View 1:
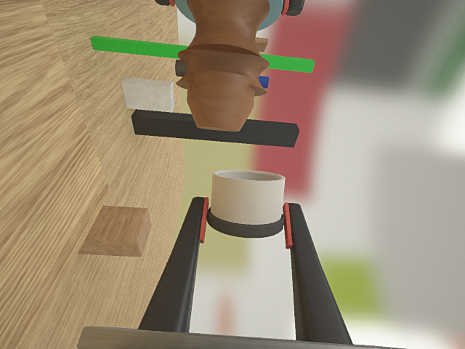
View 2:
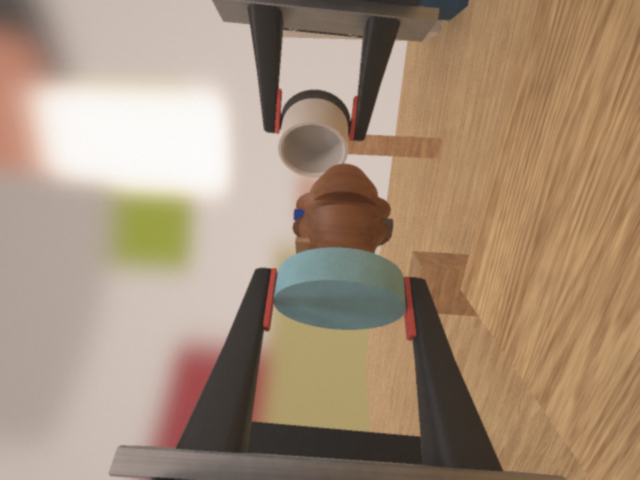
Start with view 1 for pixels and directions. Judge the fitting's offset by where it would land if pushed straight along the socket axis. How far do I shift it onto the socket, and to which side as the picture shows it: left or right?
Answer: 15.3 mm to the right

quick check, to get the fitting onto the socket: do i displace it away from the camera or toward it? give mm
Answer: away from the camera, 3.5 mm
